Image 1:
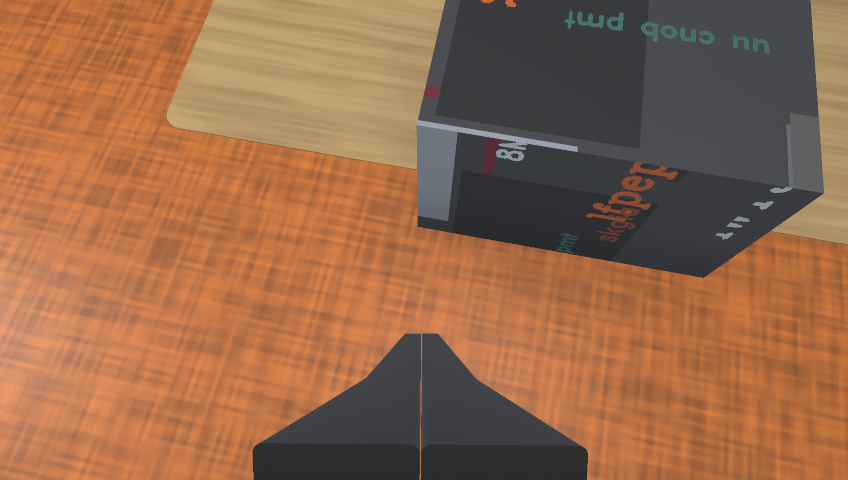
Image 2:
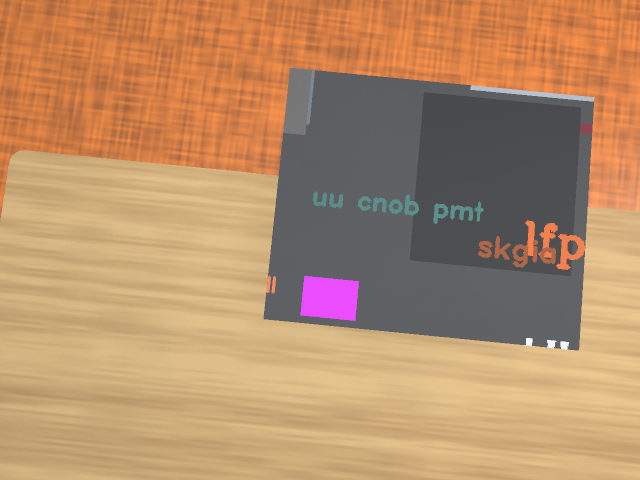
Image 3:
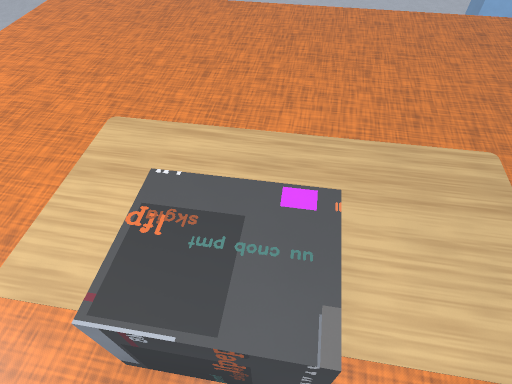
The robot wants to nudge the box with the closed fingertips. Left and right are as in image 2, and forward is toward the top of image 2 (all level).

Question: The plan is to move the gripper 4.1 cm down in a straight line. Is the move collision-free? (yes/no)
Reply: yes
